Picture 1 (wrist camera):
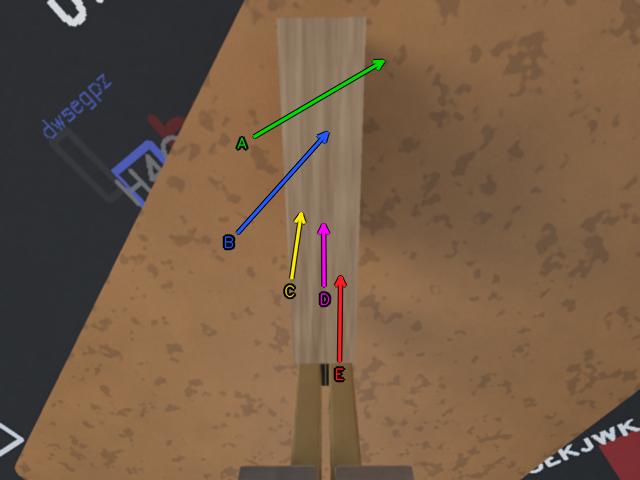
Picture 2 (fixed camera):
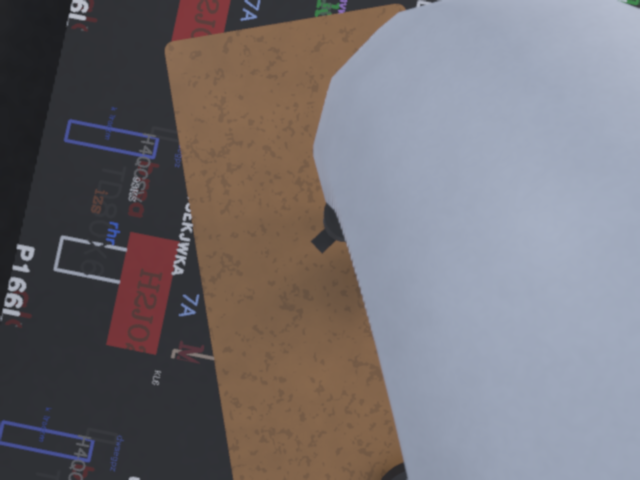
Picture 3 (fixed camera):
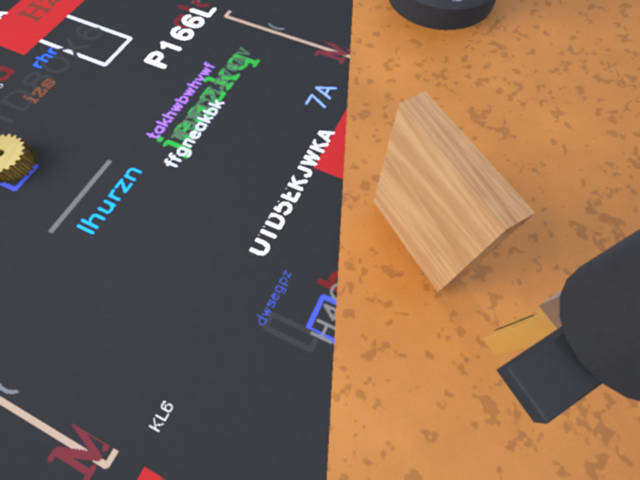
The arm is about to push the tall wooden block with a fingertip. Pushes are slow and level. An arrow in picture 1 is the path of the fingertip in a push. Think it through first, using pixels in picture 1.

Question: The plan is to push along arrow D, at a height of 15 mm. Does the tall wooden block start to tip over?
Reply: Center of mass: (322, 162)
Path: (324, 285) to (323, 225)
The push is 15 mm up, and the edge of the base is 34 mm past the center of mass.
Tipping takes table friction over about 2.3, and most tables have less.
Answer: No.
